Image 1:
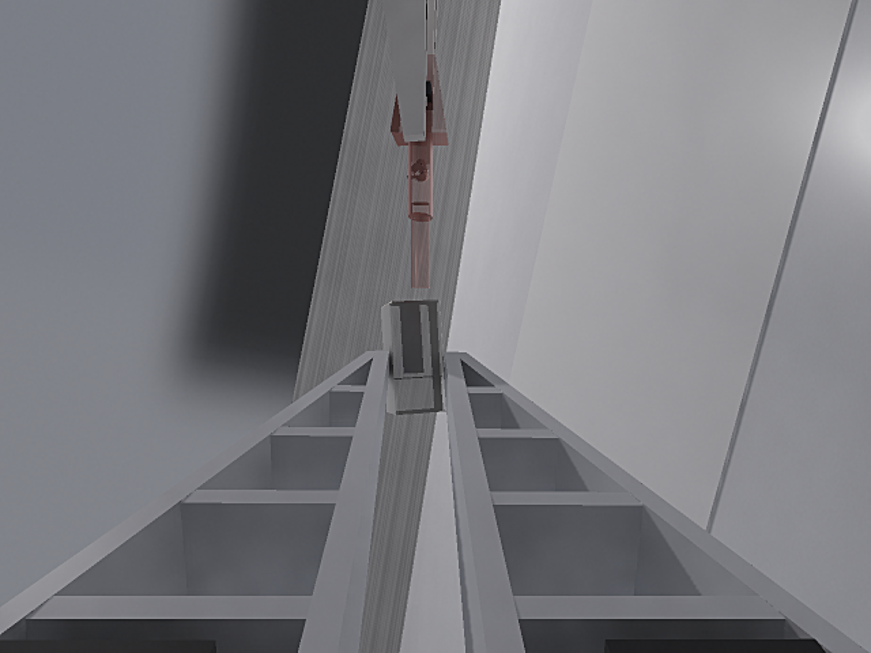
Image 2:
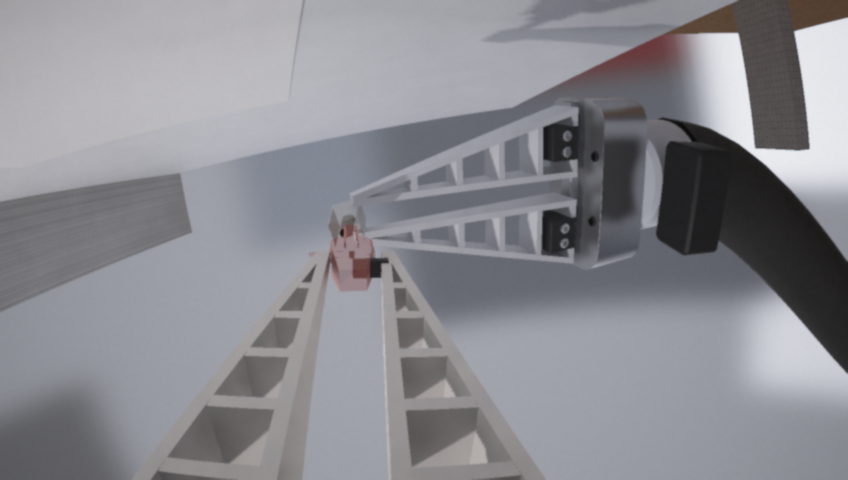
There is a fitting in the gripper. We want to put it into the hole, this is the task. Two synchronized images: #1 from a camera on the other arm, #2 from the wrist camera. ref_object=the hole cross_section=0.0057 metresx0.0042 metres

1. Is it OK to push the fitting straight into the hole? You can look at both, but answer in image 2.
Not yet. Tilt the fitting's tail end 3° left and 4° to the far side, pivoting on its tip. Turn it 17° counterclockwise, as seen from its tail end. Shift the fitting 1.5 mm left and 3.0 mm to the far side. Then guide it straight in.

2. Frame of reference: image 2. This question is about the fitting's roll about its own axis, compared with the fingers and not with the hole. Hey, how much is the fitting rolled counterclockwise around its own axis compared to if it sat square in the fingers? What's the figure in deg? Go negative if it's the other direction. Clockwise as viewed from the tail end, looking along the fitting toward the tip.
0
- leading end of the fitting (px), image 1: (420, 288)
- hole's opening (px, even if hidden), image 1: (409, 303)
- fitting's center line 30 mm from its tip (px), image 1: (420, 151)
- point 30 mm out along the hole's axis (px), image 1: (401, 170)
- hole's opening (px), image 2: (346, 232)
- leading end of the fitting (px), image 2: (350, 229)
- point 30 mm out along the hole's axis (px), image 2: (341, 265)
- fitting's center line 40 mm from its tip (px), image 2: (352, 268)
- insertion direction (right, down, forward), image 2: [-0.09, -0.39, 0.92]
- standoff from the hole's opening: 2.9 mm
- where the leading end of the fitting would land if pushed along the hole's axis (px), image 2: (351, 226)
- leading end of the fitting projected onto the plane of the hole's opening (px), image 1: (421, 301)

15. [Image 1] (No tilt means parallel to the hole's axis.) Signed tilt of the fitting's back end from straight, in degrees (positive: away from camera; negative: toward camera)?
-4°

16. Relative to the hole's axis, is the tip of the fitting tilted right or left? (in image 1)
left

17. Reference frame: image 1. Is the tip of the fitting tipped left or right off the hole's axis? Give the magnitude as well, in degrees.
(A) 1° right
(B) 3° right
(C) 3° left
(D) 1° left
C
